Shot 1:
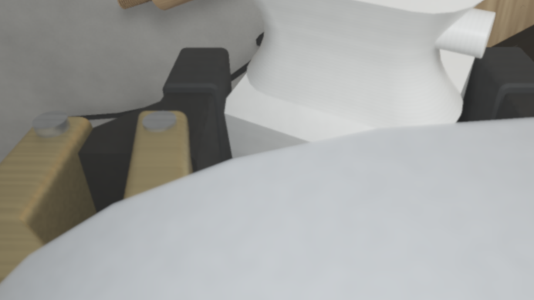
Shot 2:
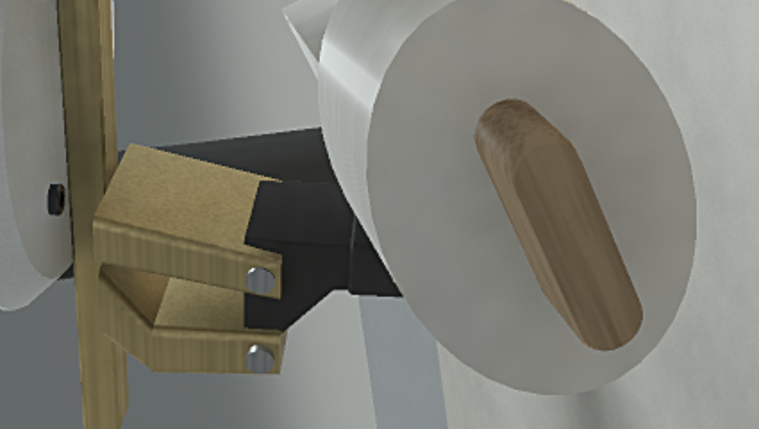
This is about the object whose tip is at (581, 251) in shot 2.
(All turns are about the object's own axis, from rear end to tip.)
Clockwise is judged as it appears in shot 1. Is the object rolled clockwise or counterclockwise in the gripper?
Clockwise
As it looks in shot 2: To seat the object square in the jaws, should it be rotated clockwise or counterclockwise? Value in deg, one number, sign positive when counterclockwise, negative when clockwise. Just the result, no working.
-27
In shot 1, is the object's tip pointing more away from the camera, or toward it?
Away
